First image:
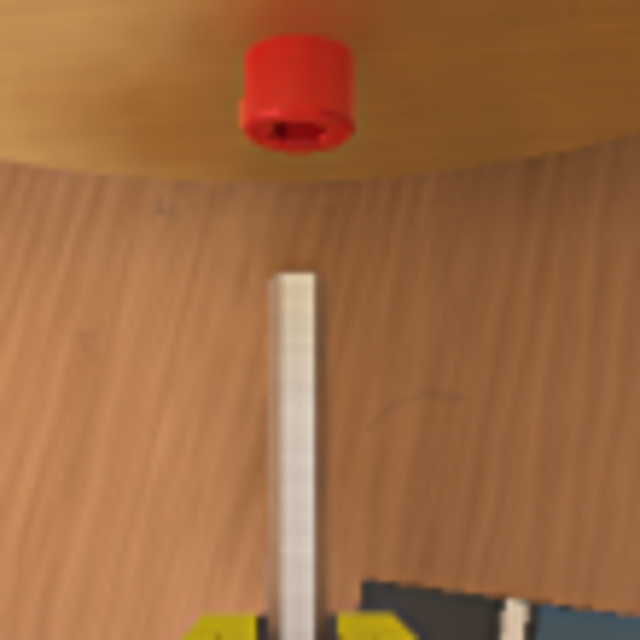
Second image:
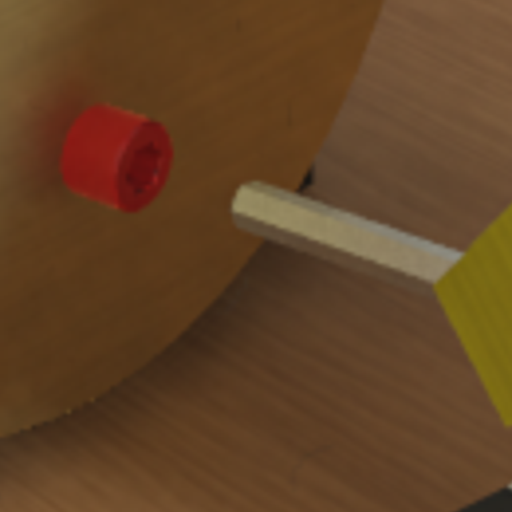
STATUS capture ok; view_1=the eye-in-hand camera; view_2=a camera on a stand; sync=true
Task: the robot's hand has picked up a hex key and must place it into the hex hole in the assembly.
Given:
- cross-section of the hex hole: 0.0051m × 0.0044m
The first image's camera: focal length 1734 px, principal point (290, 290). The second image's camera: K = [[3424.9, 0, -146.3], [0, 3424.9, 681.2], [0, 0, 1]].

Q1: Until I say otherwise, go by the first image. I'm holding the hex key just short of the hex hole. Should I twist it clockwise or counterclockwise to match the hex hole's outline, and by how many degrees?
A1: Counterclockwise, 9 degrees.

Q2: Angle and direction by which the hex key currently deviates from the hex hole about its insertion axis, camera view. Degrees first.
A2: 9° clockwise

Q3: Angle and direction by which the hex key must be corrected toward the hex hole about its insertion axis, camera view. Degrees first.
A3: 9° counterclockwise
